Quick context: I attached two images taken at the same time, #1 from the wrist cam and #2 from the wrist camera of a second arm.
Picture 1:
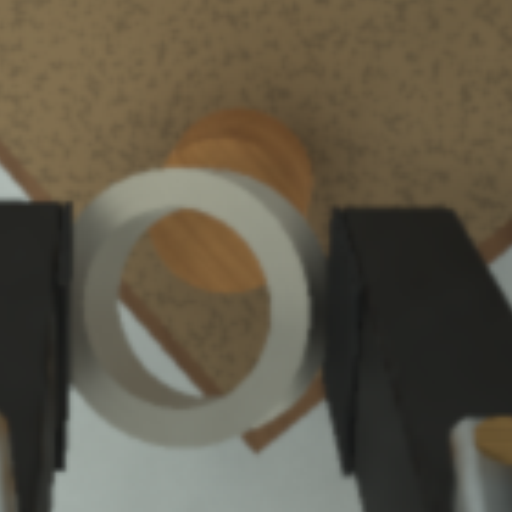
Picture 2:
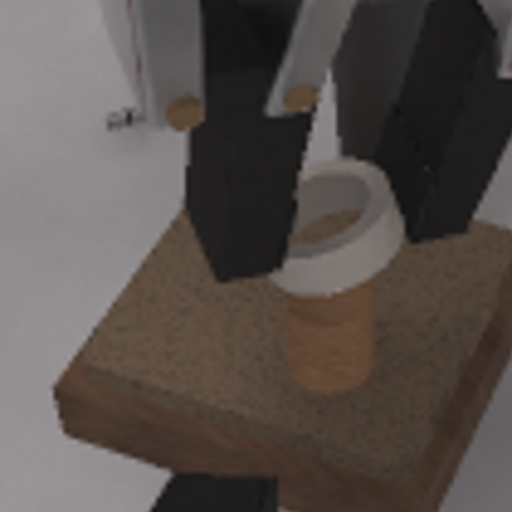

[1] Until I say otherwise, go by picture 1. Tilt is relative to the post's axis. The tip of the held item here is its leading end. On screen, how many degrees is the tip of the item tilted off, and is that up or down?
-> 11°, down

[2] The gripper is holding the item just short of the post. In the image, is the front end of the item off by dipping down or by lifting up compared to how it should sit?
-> down
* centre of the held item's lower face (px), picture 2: (335, 245)
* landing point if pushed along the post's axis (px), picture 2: (337, 309)
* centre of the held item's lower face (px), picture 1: (207, 300)
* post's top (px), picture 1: (224, 216)
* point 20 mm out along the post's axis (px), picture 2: (324, 204)
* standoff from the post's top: 14.7 mm
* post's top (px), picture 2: (328, 293)
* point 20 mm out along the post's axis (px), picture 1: (202, 271)
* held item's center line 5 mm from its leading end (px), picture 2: (325, 221)
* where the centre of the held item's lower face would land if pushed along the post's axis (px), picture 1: (223, 257)
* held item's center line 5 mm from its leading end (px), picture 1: (187, 304)

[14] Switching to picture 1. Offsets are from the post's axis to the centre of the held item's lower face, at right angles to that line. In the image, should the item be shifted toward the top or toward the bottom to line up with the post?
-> Toward the top

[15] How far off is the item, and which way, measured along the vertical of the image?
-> 3.9 mm toward the bottom
